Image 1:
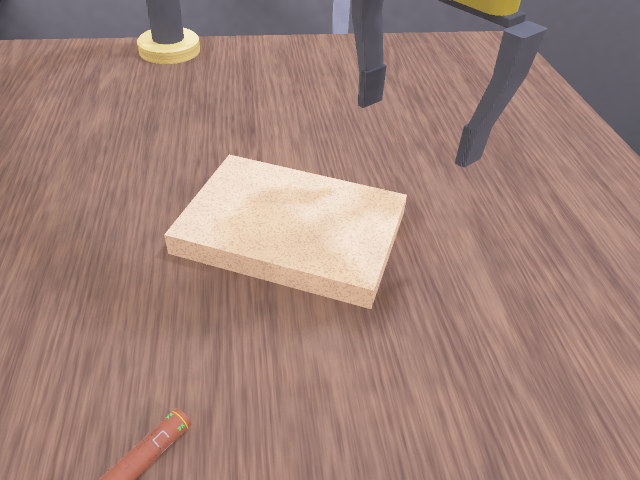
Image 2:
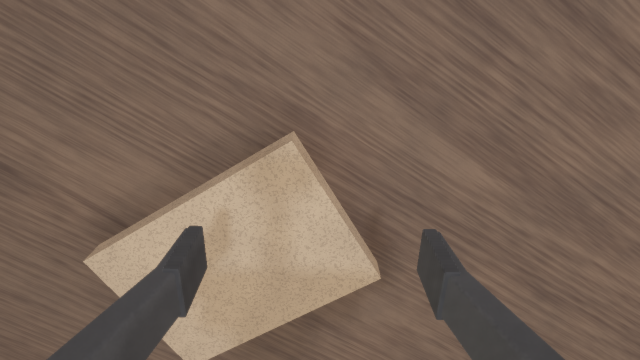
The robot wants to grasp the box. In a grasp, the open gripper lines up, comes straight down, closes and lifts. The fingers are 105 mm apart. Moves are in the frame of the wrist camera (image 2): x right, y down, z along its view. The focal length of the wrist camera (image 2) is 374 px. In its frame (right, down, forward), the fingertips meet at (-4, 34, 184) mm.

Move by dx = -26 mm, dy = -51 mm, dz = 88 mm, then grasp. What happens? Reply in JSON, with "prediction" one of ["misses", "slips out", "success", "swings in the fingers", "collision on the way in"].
{"prediction": "slips out"}

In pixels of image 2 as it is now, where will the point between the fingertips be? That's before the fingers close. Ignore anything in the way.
(279, 156)
